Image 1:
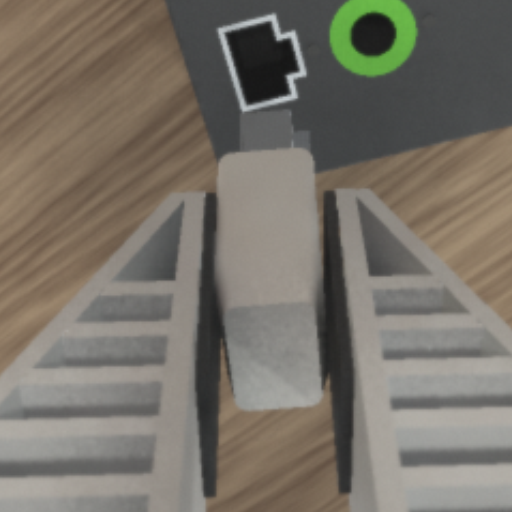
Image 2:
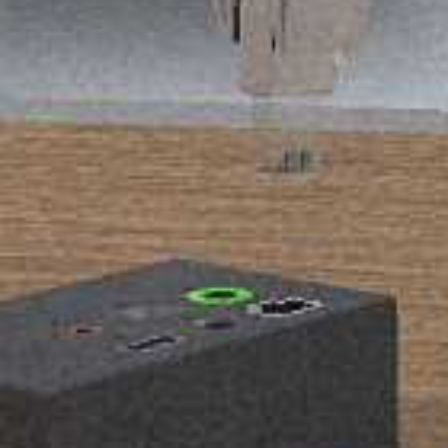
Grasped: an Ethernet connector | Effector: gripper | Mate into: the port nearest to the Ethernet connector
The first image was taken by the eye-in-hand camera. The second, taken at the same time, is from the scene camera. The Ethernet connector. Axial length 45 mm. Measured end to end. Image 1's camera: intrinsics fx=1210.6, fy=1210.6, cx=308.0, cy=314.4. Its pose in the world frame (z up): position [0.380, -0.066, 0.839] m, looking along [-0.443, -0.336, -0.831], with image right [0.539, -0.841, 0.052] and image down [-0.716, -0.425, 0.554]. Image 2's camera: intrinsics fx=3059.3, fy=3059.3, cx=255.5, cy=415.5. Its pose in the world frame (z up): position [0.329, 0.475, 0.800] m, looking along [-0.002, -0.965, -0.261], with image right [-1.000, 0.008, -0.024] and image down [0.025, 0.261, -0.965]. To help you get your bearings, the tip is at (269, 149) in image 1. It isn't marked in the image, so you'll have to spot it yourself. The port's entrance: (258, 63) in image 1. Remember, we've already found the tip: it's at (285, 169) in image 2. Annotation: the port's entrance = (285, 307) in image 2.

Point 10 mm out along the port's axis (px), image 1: (259, 90)
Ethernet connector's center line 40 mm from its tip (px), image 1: (273, 331)
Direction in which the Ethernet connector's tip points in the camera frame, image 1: [-0.04, -0.60, 0.80]
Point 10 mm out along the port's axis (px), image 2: (284, 257)
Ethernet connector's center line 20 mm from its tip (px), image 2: (288, 66)
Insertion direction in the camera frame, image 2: [0.02, 0.97, 0.26]
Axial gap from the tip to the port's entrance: 27 mm
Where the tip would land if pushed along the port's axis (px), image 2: (288, 306)
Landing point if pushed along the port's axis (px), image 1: (264, 71)

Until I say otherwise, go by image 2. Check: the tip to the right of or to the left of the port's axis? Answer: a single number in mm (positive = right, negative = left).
0

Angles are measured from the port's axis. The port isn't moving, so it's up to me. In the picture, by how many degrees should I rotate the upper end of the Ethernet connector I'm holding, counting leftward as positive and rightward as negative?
3°

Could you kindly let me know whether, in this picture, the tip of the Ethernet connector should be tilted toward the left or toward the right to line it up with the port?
The tip should be tilted toward the right.

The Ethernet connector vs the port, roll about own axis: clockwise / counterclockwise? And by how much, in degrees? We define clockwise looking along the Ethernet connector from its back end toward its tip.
Clockwise, 10 degrees

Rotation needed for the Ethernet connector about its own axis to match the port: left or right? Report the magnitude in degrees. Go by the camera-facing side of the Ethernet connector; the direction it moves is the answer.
Right, 10 degrees

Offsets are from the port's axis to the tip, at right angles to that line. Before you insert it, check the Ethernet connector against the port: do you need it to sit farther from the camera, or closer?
Closer

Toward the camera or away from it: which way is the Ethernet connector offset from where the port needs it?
Away

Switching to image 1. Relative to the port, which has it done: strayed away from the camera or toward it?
away

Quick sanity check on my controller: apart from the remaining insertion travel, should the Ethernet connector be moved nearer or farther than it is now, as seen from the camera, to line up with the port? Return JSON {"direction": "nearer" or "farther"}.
{"direction": "nearer"}
